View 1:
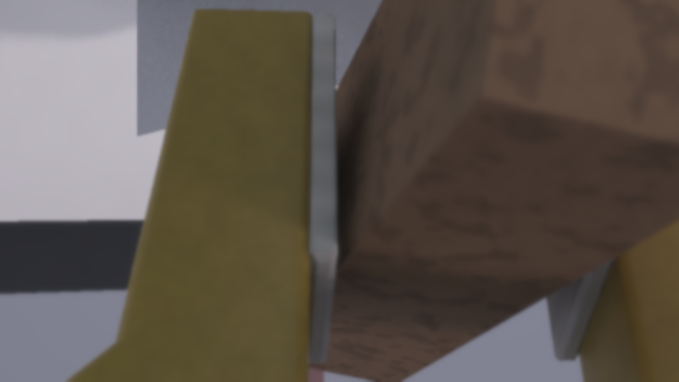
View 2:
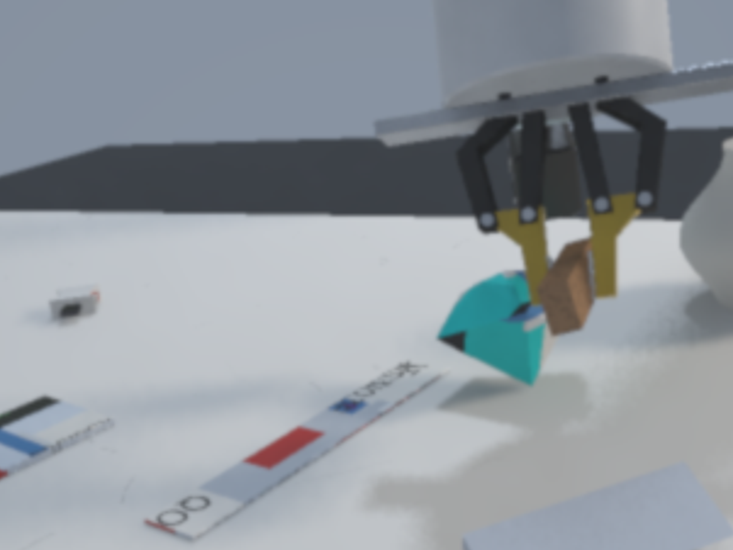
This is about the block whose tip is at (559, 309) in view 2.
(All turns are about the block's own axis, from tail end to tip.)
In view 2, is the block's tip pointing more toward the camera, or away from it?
Toward
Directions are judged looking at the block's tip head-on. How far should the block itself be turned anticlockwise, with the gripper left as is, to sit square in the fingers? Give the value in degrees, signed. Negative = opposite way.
-10
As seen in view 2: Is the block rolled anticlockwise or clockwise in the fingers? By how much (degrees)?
Anticlockwise, 10 degrees
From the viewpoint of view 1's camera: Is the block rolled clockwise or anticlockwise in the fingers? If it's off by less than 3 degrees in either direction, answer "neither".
Clockwise
